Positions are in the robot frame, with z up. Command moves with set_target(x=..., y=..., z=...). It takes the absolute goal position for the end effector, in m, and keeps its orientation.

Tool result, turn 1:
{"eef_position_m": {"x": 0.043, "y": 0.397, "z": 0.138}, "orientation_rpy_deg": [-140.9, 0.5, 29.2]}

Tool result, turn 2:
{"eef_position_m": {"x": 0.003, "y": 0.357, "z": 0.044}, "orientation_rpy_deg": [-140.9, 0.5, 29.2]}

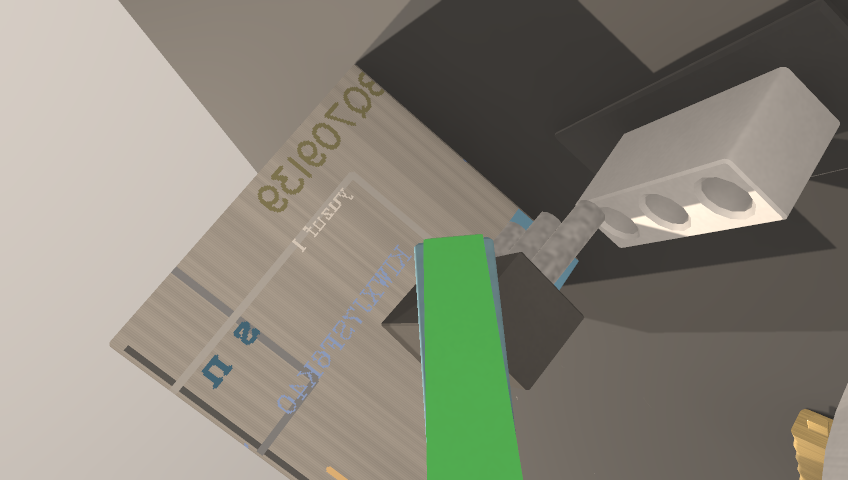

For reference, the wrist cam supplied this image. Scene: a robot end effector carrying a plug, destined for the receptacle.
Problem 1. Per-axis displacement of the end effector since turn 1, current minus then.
{"x": -0.040, "y": -0.040, "z": -0.094}

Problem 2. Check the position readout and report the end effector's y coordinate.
0.357 m

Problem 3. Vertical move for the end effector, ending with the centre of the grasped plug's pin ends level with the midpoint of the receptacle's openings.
set_target(x=0.003, y=0.357, z=0.040)
